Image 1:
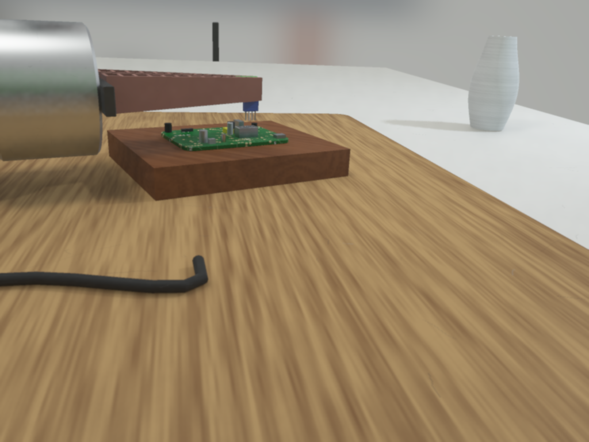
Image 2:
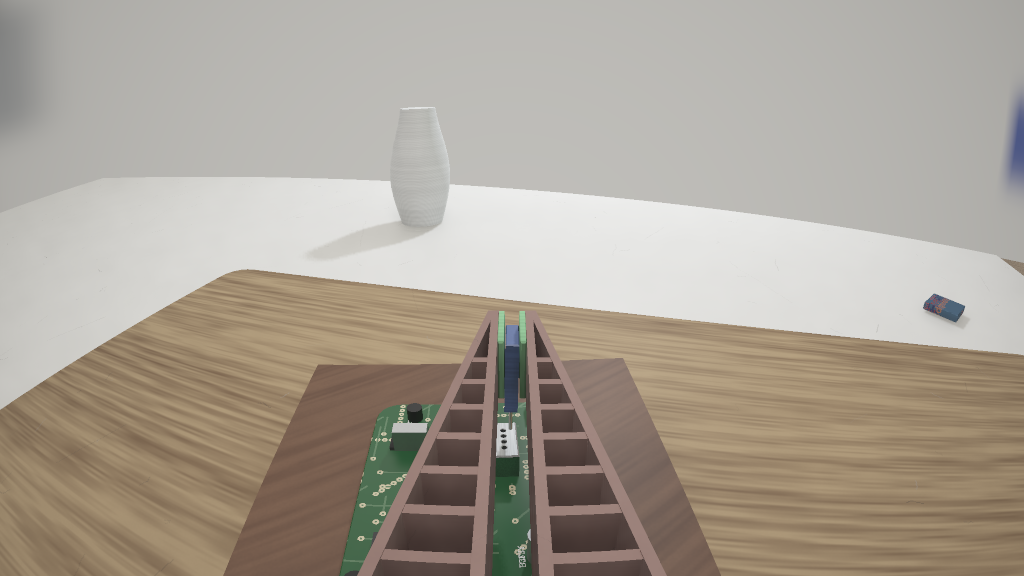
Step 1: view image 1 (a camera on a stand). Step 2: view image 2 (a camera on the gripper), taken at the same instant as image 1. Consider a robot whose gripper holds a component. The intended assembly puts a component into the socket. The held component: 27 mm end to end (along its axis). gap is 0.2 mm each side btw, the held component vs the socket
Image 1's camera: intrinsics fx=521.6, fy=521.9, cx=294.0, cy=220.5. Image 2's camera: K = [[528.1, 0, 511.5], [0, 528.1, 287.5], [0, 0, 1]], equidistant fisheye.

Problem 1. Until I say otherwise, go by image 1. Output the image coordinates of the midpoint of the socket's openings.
[246, 126]
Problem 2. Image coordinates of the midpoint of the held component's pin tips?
[250, 120]
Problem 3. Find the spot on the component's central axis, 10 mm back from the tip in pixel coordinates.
[250, 106]
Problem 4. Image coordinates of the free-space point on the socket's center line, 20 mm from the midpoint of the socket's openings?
[246, 99]
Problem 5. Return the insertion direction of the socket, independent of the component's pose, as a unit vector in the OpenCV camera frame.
[-0.04, 0.93, 0.35]
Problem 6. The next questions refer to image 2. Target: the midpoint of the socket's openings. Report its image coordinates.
[503, 438]
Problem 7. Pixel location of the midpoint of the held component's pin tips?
[510, 420]
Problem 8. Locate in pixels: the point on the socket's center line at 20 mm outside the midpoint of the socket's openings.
[503, 379]
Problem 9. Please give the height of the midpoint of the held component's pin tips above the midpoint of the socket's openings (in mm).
4.8 mm
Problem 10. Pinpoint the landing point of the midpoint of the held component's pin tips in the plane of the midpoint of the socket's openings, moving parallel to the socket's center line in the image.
[510, 433]
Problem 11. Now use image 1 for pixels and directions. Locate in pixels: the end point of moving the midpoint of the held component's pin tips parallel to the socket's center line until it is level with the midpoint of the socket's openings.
[250, 126]
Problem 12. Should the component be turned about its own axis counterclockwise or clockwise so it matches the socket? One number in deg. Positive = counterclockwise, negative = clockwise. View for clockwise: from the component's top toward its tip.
3
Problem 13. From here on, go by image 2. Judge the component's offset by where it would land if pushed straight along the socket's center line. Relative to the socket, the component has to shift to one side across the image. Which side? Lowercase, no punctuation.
left
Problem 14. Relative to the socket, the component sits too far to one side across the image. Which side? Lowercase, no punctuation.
right
